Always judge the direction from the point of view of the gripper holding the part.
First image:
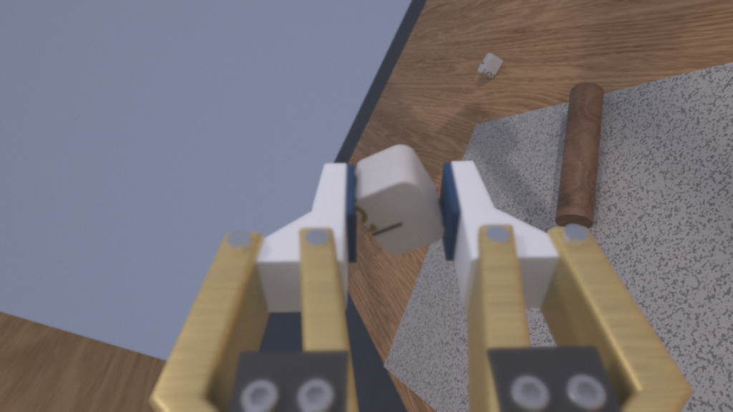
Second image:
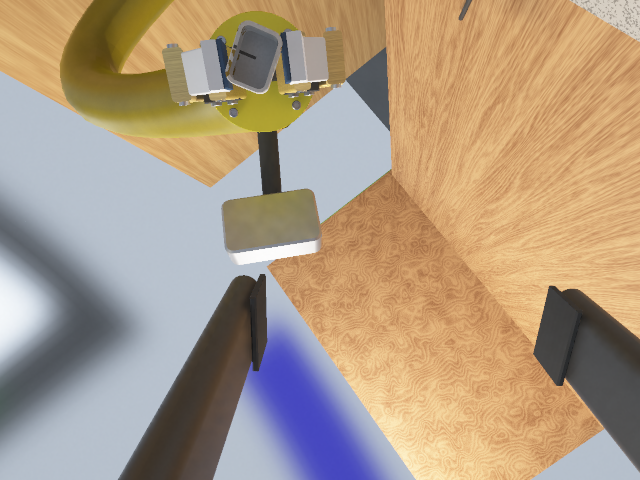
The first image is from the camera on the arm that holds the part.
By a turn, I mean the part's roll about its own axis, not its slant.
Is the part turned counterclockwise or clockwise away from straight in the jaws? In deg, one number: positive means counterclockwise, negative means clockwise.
27
